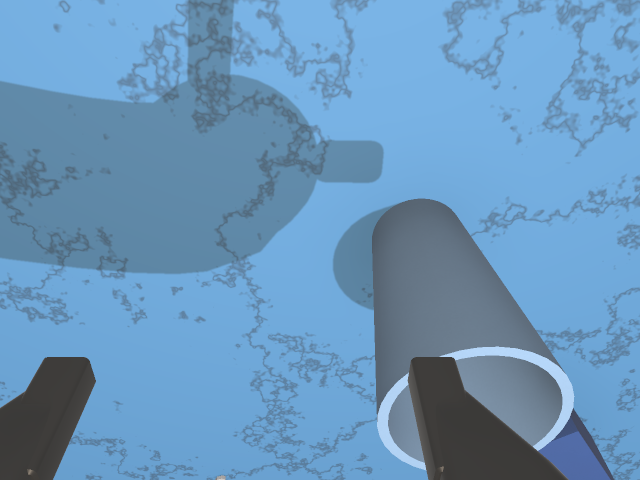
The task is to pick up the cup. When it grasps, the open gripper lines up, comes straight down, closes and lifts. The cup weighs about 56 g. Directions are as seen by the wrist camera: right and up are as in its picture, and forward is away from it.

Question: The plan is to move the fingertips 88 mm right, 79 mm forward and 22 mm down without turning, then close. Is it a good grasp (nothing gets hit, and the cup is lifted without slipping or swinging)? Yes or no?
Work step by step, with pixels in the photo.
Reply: Open fingertips: (447, 376) and (621, 376)
Their height above the table: 88 mm
Way in: clear.
The fingers overlap it by 17 mm from their tips.
Width at the pads: 3 mm
Once gripped, the pads press on it head-on.
Weight: about 56 g
Center of mass: (438, 307), 28 mm horizontally from the middle of where it's gripped
The pads can hold that.
Answer: Yes

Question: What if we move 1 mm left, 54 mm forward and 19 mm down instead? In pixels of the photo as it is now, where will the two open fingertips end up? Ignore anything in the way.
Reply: (170, 386) and (375, 386)

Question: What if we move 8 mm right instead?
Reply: (136, 369) and (450, 369)

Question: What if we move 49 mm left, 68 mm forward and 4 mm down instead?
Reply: (34, 327) and (223, 328)
